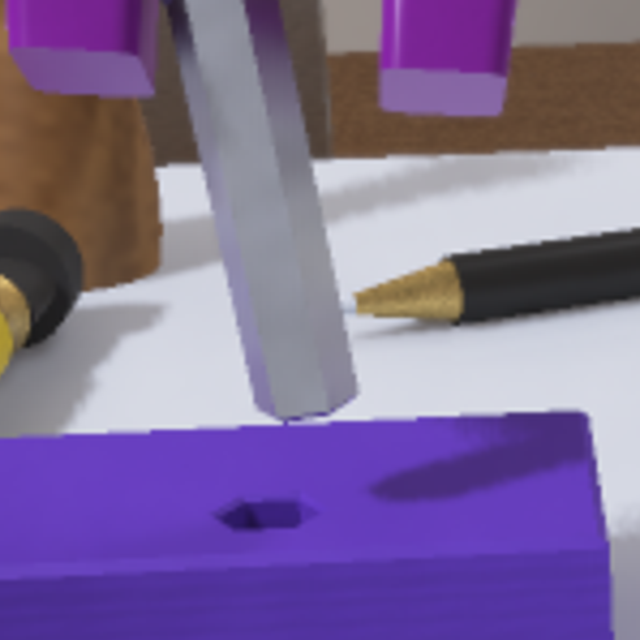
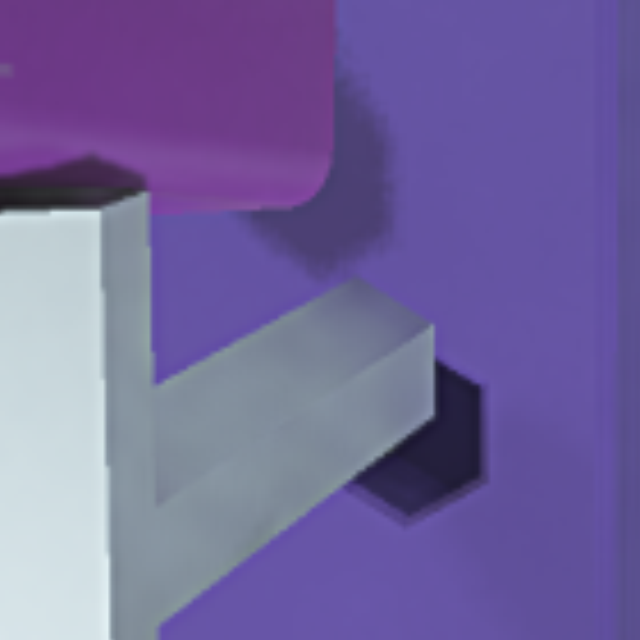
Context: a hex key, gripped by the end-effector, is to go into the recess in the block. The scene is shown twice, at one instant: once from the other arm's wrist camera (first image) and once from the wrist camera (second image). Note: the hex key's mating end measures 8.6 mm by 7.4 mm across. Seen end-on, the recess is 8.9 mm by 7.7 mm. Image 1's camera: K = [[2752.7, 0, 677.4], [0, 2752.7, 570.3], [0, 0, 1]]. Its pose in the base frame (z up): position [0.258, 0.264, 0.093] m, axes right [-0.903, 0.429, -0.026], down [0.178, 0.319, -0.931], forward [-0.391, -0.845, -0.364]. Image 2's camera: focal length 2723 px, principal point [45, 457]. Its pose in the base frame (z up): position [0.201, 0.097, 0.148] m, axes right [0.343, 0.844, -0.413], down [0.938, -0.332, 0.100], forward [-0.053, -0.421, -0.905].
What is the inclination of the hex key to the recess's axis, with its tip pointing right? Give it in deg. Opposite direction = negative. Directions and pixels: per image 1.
+7
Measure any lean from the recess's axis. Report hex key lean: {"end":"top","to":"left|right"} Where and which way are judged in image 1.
{"end":"top","to":"left"}
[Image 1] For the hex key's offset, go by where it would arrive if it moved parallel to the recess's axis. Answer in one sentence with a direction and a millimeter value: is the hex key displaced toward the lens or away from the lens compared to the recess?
It is displaced 0.9 mm toward the lens.
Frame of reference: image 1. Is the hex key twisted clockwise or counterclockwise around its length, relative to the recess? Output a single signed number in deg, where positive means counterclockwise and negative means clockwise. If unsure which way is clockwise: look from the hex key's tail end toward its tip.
-3
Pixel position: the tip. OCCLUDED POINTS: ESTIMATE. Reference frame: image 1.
[308, 406]
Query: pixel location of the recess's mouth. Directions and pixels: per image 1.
[268, 511]
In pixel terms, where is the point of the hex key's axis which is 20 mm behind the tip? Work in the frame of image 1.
[257, 168]
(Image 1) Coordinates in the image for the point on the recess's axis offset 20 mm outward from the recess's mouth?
[249, 276]
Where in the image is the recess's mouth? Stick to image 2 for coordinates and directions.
[405, 430]
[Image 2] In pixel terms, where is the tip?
[360, 363]
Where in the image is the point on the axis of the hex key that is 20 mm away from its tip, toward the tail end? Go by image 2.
[212, 459]
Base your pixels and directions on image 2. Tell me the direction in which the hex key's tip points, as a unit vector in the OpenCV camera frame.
[0.40, -0.22, 0.89]
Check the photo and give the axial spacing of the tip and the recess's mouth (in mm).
9.1
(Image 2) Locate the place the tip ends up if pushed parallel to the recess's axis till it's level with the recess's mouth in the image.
[416, 351]
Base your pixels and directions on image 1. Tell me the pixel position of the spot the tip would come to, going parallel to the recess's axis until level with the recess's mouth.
[317, 511]
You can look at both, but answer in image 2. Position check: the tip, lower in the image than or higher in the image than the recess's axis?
Higher
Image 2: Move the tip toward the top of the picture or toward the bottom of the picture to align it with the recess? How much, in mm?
3.7 mm down
